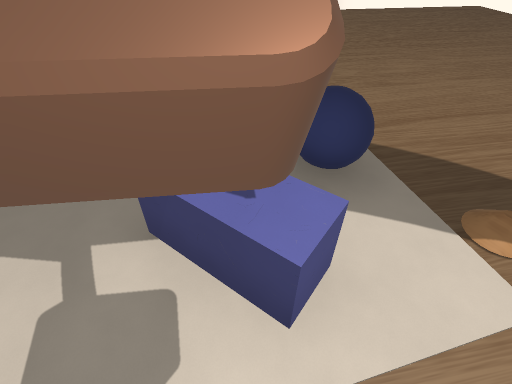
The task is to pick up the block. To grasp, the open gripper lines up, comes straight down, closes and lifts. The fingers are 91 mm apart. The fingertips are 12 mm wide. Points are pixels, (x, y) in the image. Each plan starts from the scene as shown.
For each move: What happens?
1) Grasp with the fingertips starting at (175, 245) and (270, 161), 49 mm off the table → It's held firmly, and lifts cleanly.
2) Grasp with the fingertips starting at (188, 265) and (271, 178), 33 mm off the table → It's held firmly, and lifts cleanly.
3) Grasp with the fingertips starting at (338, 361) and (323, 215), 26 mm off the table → It slips out as the fingers close.
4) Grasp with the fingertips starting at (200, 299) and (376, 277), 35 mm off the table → It slips out as the fingers close.
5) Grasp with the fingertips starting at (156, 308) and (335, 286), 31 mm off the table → It slips out as the fingers close.
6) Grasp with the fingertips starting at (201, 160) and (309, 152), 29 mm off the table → A finger hits the ball on the way in.
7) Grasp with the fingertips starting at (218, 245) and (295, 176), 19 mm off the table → A finger hits the block on the way in.
